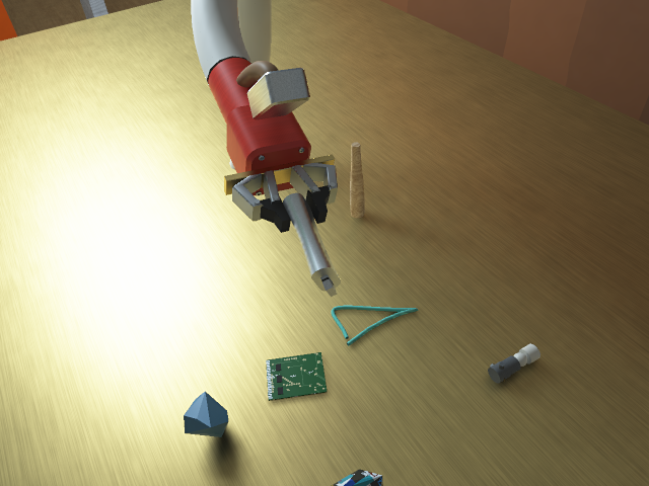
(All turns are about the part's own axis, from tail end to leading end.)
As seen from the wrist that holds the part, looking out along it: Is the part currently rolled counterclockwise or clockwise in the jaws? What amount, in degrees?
27 degrees clockwise

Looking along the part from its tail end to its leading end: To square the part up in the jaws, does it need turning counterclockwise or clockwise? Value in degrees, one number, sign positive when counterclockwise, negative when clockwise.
+27
